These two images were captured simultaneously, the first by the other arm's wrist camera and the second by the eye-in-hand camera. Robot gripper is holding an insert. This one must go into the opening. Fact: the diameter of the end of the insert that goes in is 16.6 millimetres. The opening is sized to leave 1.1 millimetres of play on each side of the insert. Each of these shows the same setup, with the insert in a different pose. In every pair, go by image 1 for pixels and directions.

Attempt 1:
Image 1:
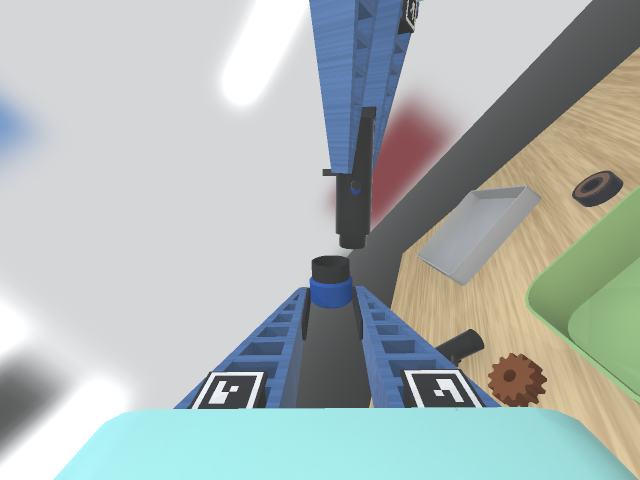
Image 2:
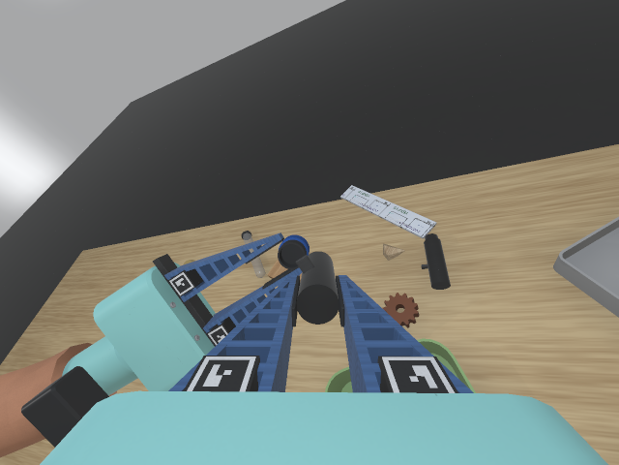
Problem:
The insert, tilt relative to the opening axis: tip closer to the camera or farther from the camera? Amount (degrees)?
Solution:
1° closer
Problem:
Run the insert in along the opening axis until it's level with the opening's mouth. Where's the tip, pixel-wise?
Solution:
x=352, y=252
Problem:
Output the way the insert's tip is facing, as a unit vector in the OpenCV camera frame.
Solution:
[0.01, 0.97, 0.23]

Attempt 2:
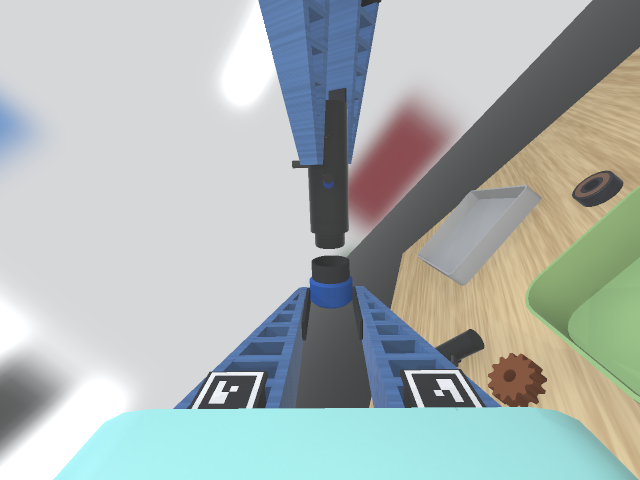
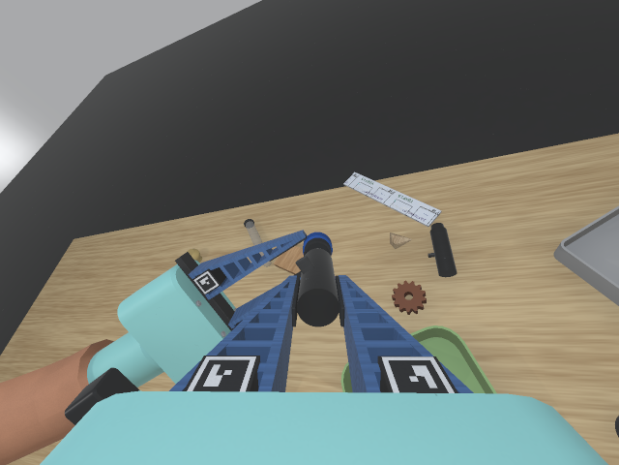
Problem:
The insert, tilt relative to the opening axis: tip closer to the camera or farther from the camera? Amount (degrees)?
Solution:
0°
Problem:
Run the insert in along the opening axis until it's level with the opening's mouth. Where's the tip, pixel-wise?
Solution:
x=330, y=261
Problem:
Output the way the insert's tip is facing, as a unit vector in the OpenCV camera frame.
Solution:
[0.03, 0.97, 0.25]

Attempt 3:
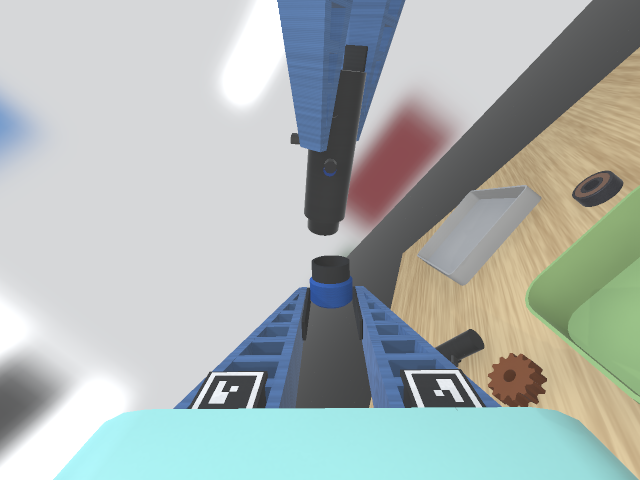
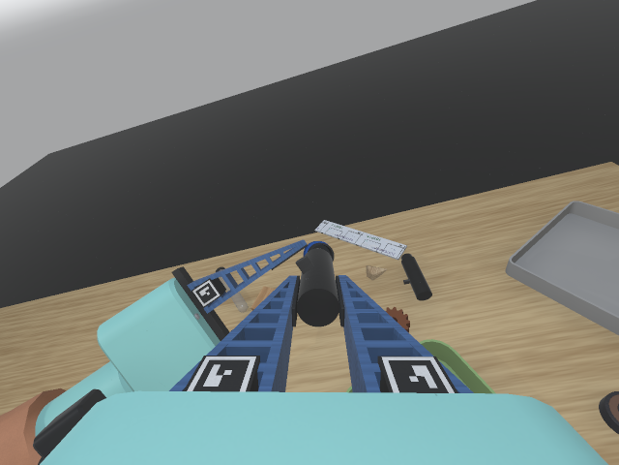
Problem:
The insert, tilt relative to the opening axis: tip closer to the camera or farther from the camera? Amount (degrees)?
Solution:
17° farther
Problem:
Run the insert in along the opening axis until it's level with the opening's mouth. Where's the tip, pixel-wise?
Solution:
x=324, y=264
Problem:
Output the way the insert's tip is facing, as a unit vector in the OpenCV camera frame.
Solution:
[-0.09, 0.85, 0.52]
